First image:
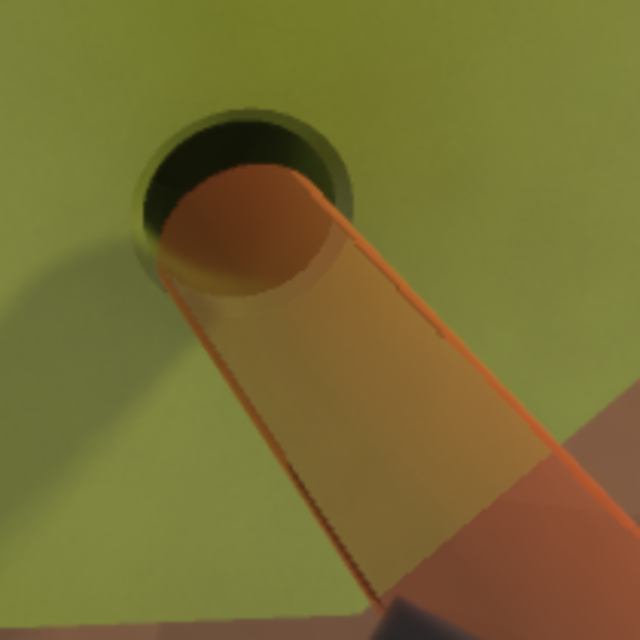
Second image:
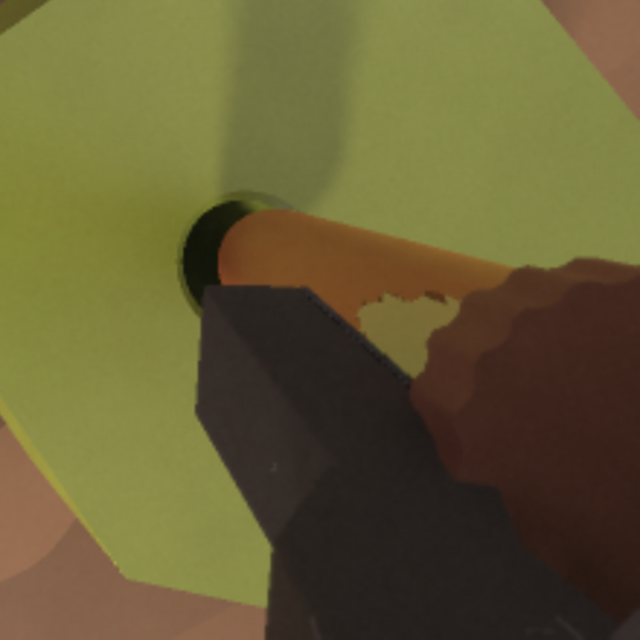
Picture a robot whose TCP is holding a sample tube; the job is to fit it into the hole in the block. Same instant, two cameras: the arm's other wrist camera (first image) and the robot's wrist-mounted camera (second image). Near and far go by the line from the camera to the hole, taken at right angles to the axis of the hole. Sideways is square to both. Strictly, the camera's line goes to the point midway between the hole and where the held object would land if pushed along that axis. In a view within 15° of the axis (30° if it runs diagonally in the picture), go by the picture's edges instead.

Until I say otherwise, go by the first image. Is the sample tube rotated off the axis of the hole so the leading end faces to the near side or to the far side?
Near side
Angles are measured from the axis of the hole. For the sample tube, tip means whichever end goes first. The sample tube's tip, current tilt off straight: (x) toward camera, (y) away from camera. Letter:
x
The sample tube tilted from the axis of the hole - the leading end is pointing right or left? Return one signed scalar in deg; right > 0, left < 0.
-6.4
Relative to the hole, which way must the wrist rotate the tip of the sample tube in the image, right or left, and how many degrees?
Right, 6.4 degrees
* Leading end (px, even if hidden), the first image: (238, 238)
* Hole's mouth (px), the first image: (239, 214)
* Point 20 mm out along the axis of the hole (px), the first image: (270, 273)
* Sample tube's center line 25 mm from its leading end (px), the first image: (340, 368)
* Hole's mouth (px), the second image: (251, 266)
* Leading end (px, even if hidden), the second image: (282, 269)
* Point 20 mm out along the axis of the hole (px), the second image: (323, 291)
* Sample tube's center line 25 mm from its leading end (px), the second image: (322, 290)
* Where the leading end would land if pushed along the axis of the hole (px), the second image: (257, 261)
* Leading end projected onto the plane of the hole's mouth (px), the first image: (227, 217)
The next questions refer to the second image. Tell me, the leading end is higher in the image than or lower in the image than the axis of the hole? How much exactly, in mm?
Higher, 1.1 mm
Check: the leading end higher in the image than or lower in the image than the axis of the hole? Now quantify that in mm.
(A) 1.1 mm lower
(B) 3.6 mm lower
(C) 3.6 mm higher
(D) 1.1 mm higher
D
